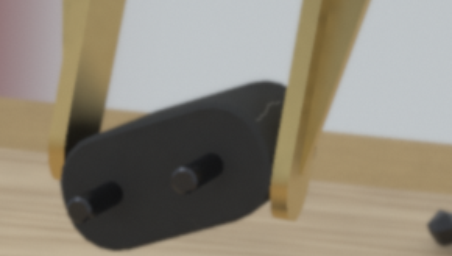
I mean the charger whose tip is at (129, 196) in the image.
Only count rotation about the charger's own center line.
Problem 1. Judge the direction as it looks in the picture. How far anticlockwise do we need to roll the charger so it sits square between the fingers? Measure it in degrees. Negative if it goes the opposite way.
-24
